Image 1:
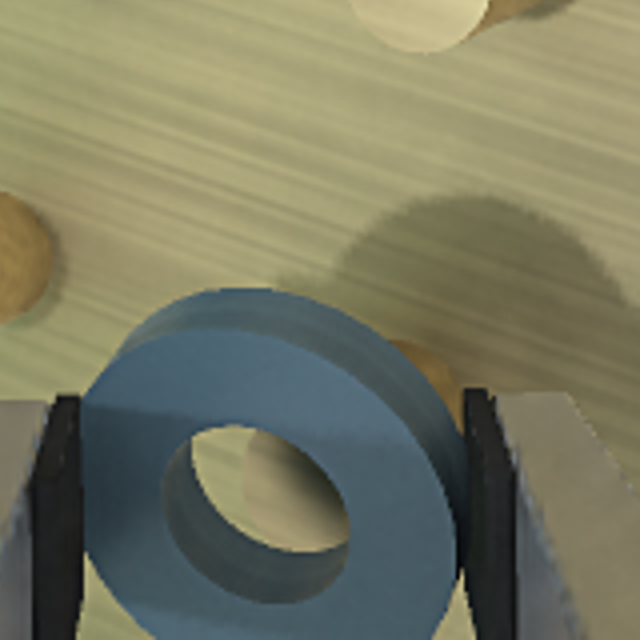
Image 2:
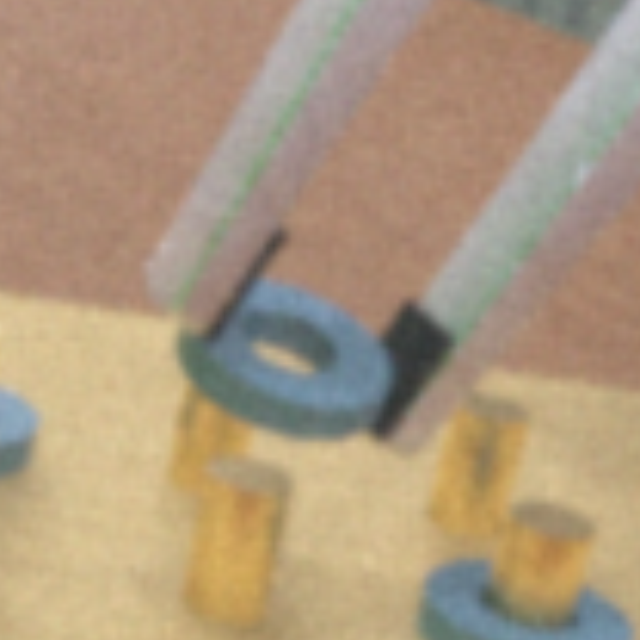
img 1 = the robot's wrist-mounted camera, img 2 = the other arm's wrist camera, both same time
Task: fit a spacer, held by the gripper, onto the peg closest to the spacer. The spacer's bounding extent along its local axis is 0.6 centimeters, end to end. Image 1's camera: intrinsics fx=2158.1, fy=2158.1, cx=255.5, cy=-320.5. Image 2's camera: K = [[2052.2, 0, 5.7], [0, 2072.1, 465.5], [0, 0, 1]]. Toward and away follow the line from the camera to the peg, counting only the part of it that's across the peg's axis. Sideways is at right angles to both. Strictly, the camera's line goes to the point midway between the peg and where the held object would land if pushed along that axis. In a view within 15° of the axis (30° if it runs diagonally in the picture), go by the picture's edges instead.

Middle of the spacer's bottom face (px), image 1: (282, 466)
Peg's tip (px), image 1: (311, 488)
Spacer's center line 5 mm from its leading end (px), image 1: (257, 510)
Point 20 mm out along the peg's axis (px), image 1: (187, 595)
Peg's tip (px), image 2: (250, 474)
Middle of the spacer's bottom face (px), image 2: (274, 376)
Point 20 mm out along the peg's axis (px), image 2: (282, 324)
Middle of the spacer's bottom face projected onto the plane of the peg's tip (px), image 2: (257, 456)
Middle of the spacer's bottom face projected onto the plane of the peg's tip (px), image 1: (345, 414)
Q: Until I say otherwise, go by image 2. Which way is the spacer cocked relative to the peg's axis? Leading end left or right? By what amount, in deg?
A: Left, 10 degrees
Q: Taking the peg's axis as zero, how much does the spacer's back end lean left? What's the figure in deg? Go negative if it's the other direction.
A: -10
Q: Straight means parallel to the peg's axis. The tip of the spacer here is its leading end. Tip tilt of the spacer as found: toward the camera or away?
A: As found, the tip is tilted 12° away from the camera.
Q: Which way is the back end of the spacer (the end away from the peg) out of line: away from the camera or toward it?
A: Toward it
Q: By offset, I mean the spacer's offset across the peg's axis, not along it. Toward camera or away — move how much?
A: 6 mm toward the camera.
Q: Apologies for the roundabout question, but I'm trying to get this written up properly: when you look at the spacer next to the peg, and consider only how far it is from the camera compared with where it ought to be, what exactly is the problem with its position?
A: It's too far from the camera
